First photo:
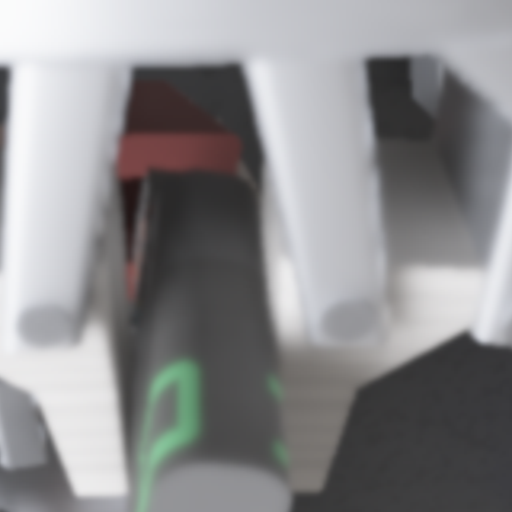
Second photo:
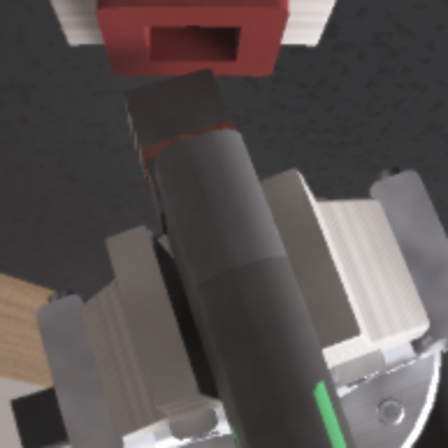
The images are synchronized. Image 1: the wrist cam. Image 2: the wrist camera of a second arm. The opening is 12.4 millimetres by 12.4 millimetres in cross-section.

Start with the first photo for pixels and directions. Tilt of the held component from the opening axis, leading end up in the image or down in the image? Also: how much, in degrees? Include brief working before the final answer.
Leading end at [190, 210]
30 mm back along its center line: [194, 375]
If it were straight, that would be at [295, 328]
The difference has a component of 43.2 px down in the image
At about 8.45 px/mm, that's 43.2 / 8.45 = 5.1 mm
Its rear end leans asin(5.1 / 30) = 10° that way, so its leading end points up in the image
=> Up, 10 degrees

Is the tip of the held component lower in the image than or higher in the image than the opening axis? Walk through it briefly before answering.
Leading end at [190, 210], opening at [144, 220]
Gap along the axis ≈ 6.7 mm
Pushed straight in, it lands at [172, 191]
Its miss has a component of 25.5 px up in the image
Scale that way ≈ 7.0 px/mm
Offset = 25.5 / 7.0 = 3.6 mm
=> Higher

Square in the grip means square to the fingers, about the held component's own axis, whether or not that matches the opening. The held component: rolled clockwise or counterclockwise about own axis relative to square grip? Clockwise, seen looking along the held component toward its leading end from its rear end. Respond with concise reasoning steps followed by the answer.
Across its leading end, its midline runs from [143, 205] to [237, 217]
Square in the fingers, that would run from [143, 212] to [237, 210]
So it's rolled about 10° clockwise
=> Clockwise

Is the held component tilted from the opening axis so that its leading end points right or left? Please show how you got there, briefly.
Leading end at [190, 210]
30 mm back along its center line: [194, 375]
If it were straight, that would be at [295, 328]
The difference has a component of 91.5 px left
At about 9.52 px/mm, that's 91.5 / 9.52 = 9.6 mm
Its rear end leans asin(9.6 / 30) = 19° that way, so its leading end points right
=> Right

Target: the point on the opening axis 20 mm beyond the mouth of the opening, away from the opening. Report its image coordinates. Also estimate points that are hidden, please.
[200, 288]

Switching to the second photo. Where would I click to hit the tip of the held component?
[168, 101]

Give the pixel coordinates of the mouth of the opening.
[192, 45]

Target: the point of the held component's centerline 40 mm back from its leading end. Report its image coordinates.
[266, 381]

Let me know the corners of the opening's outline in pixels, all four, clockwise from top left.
[143, 26], [241, 26], [236, 62], [149, 62]

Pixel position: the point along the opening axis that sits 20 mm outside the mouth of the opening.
[192, 190]

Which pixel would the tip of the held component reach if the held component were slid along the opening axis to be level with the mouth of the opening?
[169, 56]

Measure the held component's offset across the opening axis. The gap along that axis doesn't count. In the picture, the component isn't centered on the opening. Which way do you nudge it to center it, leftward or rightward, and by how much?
Rightward, 3.2 mm
